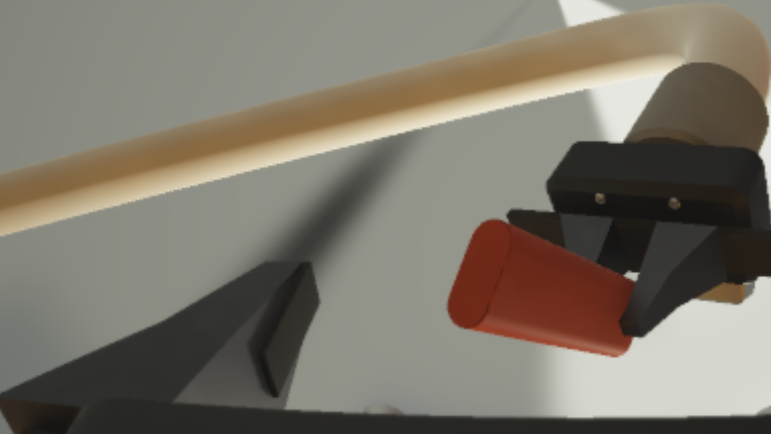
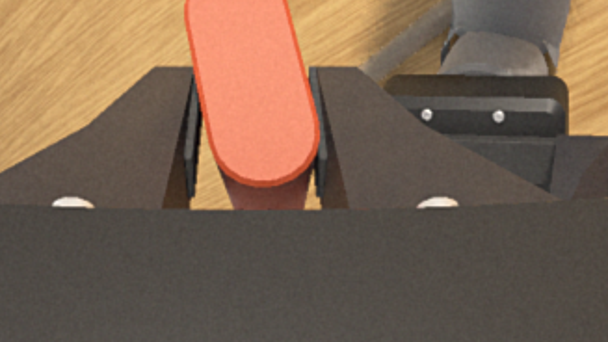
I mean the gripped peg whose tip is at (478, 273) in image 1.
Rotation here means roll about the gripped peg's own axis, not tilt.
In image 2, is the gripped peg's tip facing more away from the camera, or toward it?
Away

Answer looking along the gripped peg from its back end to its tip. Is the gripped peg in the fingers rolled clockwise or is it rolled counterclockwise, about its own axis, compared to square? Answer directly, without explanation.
Counterclockwise

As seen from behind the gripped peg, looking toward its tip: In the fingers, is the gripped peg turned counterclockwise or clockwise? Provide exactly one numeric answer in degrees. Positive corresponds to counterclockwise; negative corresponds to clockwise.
12.2

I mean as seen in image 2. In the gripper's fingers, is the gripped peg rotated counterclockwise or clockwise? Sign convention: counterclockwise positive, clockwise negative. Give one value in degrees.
12.2
